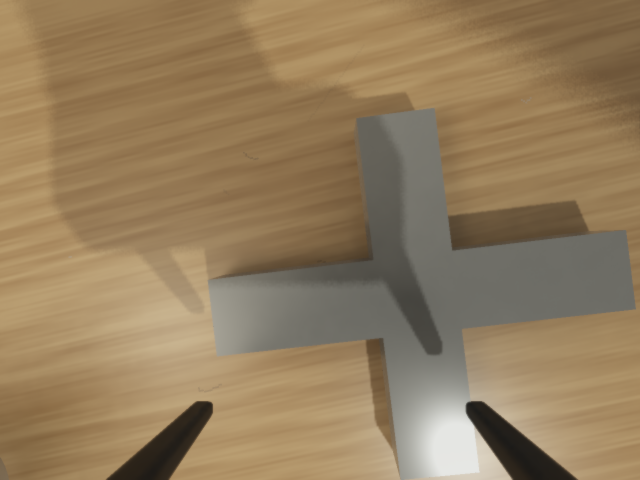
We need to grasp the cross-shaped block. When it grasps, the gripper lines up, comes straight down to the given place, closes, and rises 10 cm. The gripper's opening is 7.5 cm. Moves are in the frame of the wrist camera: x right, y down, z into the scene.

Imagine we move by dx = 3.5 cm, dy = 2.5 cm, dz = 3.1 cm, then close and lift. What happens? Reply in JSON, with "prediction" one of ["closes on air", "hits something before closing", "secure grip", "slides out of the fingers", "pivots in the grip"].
{"prediction": "secure grip"}

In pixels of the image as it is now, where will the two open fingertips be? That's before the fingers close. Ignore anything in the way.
(326, 440) and (529, 441)
